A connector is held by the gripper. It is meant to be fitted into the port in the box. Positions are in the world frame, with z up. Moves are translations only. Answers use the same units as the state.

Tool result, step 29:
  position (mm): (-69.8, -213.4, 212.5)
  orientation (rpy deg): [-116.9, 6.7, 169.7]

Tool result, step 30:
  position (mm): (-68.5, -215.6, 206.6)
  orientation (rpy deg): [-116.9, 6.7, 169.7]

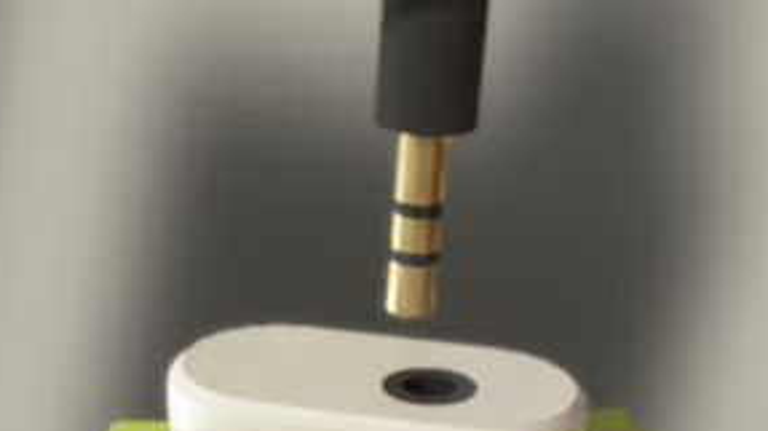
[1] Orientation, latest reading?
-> [-116.9, 6.7, 169.7]

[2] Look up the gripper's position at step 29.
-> (-69.8, -213.4, 212.5)
